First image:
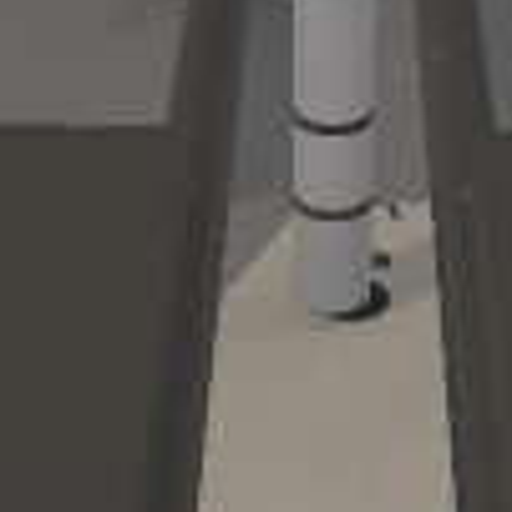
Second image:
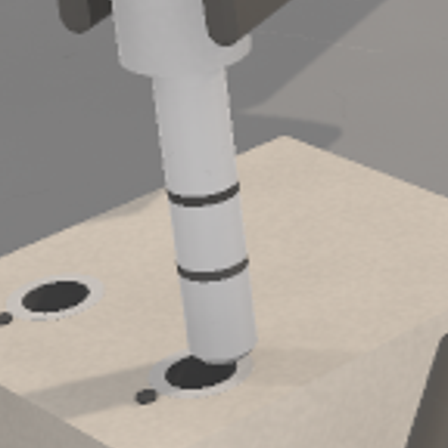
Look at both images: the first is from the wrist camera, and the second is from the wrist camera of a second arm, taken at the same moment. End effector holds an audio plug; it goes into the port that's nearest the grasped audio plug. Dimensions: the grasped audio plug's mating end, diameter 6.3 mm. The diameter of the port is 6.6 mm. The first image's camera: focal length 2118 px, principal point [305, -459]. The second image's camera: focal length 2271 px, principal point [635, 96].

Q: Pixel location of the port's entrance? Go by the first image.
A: [350, 299]

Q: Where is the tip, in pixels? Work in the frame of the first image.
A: [331, 299]

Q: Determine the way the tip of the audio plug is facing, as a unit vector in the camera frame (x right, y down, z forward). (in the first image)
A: [0.00, 0.97, 0.24]

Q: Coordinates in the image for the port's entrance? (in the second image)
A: [201, 371]

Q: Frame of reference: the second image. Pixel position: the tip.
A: [224, 352]

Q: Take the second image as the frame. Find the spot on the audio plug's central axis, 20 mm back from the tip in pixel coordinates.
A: [199, 156]

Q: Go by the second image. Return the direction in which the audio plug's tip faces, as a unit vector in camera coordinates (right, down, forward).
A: [0.04, 0.92, 0.38]

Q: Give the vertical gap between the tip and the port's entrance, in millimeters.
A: 1.2

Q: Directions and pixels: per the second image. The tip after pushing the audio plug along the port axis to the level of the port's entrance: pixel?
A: [225, 363]

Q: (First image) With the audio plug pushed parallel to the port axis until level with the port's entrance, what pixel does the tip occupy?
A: [331, 311]

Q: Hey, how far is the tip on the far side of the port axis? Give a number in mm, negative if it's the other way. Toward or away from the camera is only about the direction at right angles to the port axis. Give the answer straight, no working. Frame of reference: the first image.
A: -1.9

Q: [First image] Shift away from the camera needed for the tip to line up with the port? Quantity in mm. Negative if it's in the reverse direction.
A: 1.9

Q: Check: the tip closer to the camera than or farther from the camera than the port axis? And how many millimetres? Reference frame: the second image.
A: 0.7 mm farther
